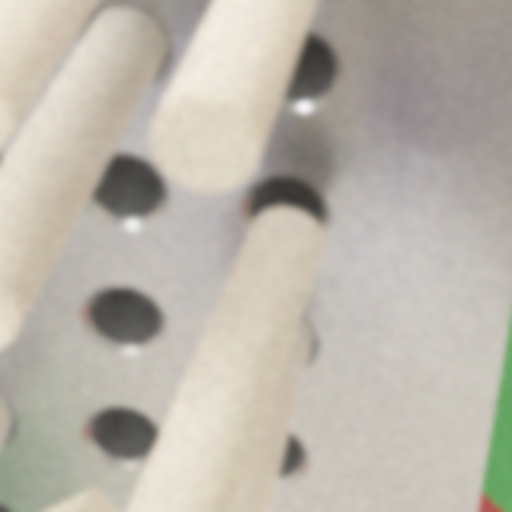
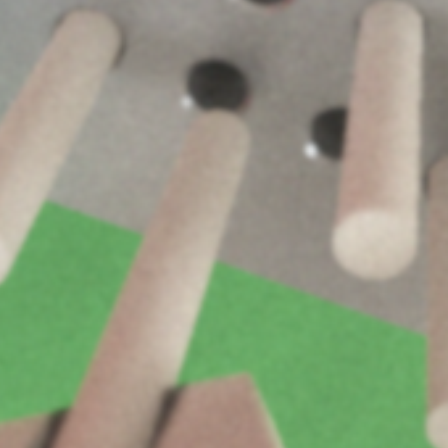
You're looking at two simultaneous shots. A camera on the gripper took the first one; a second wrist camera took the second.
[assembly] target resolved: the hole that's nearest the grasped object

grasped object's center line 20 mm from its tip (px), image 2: (173, 262)
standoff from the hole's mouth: 5.9 mm

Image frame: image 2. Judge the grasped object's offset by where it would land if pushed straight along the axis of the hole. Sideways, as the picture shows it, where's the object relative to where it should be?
Too far right

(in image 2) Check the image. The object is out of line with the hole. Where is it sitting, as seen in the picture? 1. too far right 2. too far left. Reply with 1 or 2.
1
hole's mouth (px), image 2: (216, 90)

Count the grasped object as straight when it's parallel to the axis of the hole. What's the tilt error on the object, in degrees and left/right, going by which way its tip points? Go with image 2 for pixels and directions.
2° right
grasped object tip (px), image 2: (219, 138)
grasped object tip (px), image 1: (287, 238)

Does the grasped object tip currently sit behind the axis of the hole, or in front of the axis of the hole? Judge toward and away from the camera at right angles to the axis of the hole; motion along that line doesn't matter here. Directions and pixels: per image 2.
behind

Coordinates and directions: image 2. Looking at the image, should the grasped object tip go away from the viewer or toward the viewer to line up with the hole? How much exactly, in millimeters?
toward, 1.2 mm
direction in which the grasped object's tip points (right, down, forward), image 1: [0.10, -0.54, 0.84]
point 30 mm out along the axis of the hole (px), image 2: (149, 294)

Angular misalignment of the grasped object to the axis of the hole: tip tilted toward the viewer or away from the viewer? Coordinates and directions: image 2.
away

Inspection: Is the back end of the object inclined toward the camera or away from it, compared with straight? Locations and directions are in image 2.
The back end is inclined 3° toward the camera.
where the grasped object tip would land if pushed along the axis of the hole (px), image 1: (300, 196)
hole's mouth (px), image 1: (285, 213)
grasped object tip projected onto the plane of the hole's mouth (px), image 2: (229, 106)
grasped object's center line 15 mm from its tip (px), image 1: (235, 371)

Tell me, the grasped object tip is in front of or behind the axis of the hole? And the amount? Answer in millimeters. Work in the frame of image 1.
in front, 1.8 mm
